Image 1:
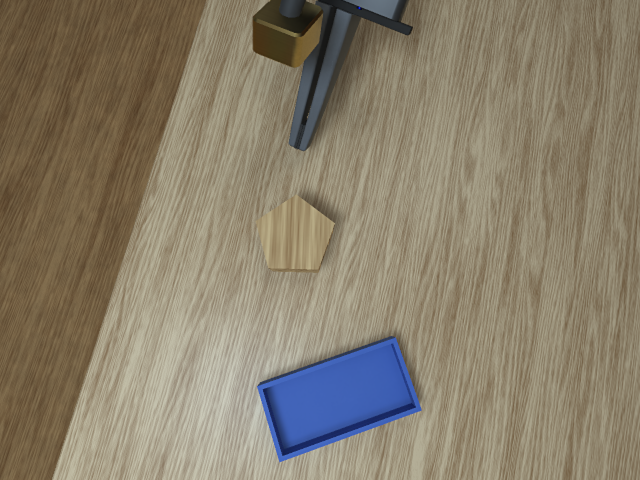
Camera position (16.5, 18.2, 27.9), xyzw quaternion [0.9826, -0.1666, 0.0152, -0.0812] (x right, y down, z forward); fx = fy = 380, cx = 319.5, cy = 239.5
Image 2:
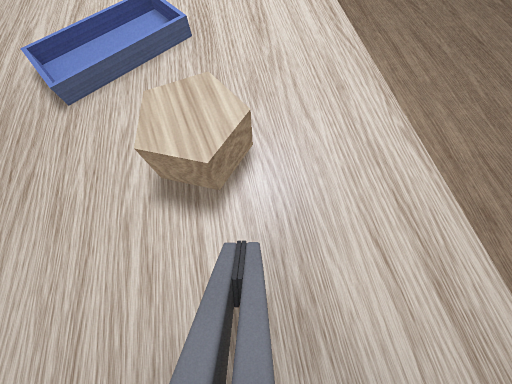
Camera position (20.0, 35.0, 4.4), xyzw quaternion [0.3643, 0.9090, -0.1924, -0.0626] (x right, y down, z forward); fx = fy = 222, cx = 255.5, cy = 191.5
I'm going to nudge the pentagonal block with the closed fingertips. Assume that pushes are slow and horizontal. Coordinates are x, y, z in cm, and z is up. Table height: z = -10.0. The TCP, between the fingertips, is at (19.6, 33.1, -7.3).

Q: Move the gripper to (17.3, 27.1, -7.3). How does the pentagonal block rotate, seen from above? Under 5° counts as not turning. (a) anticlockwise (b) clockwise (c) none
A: c

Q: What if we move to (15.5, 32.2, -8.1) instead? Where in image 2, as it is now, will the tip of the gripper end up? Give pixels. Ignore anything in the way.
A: (282, 196)

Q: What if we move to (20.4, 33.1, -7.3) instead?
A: (230, 265)
